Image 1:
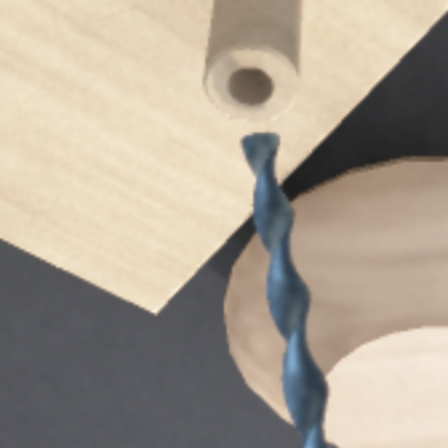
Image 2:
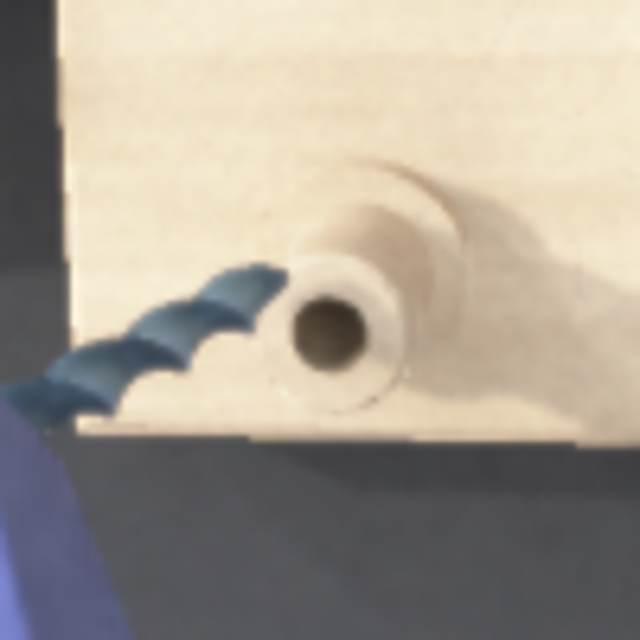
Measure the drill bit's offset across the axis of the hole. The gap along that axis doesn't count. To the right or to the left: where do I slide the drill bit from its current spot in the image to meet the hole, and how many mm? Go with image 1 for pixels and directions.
To the left, 1 mm

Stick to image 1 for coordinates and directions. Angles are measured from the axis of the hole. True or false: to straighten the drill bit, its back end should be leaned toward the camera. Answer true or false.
true

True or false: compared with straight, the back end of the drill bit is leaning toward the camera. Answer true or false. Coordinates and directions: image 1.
false

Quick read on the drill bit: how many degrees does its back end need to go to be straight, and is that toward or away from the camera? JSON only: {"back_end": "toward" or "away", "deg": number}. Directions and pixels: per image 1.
{"back_end": "toward", "deg": 7}

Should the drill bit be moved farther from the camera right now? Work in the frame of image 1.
No

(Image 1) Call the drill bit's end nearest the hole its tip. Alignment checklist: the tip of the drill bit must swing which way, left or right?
right
